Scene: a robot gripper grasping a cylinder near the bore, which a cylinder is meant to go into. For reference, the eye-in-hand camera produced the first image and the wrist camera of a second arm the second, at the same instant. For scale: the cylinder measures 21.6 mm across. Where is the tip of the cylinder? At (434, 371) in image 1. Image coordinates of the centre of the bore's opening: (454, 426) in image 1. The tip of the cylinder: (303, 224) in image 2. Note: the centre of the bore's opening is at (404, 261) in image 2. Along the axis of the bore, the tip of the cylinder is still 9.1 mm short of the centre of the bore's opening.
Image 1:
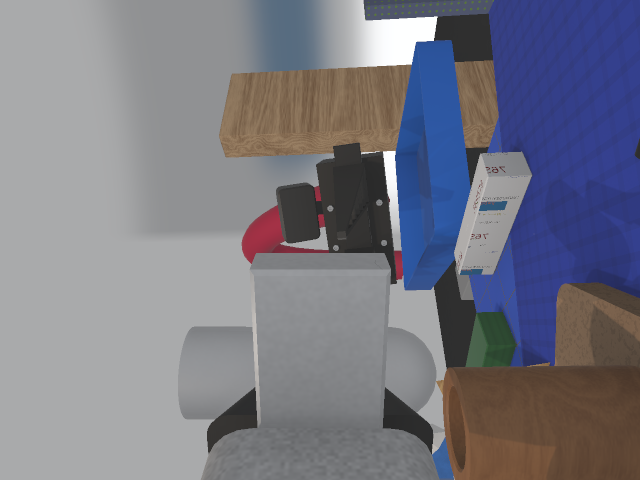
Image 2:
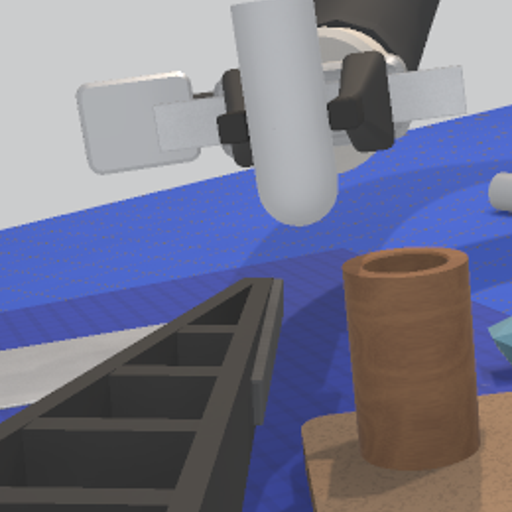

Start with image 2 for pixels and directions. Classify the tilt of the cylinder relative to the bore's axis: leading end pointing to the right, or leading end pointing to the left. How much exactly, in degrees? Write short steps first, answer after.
Leading end at (303, 224)
50 mm back along its center line: (276, 36)
If it were straight, that would be at (284, 36)
The difference has a component of 8.1 px to the left
At about 3.85 px/mm, that's 8.1 / 3.85 = 2.1 mm
Its back end leans asin(2.1 / 50) = 2° that way, so its leading end points to the right
Answer: right, 2°
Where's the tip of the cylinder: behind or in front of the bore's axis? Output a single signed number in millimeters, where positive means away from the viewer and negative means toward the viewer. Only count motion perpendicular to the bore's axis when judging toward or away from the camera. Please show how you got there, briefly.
Image 2: leading end at (303, 224), bore at (404, 261)
Image 1: leading end at (434, 371), bore at (454, 426)
Let g be the gap along the axis, d the offset away from image 2's camera, and s the offset to the right in image 2
s ≈ -25.7 mm
In image 2 it looks 12.1 mm out along the axis: 0.97 g + 0.23 d + 0.01 s = 12.1
In image 1 it looks -12.3 mm across the axis (down is positive): 0.58 d + 0.82 s = -12.3
Solving: g = 9.2 mm, d = 15.1 mm
Answer: 15.1
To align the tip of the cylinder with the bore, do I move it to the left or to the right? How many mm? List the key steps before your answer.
Leading end at (303, 224), bore at (404, 261)
Gap along the axis ≈ 9.1 mm
Pushed straight in, it lands at (307, 257)
Its miss has a component of 96.9 px to the left
Scale that way ≈ 3.77 px/mm
Offset = 96.9 / 3.77 = 25.7 mm
Answer: right, 25.7 mm
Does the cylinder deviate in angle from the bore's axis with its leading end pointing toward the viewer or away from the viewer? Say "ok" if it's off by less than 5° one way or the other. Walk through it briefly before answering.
If it were straight, the cylinder would be seen about 79° from end-on
It's seen about 82° from end-on
Its back end leans 82 - 79 = 3° away from the viewer, so its leading end points toward the viewer
Answer: ok
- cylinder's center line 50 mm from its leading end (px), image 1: (229, 371)
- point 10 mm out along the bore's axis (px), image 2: (401, 223)
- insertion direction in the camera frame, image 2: [0.08, 0.97, 0.24]
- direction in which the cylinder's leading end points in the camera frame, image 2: [0.13, 0.97, 0.20]
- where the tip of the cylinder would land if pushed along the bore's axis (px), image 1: (472, 371)
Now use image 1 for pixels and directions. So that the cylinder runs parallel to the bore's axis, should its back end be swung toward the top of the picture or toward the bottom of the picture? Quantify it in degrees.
0°
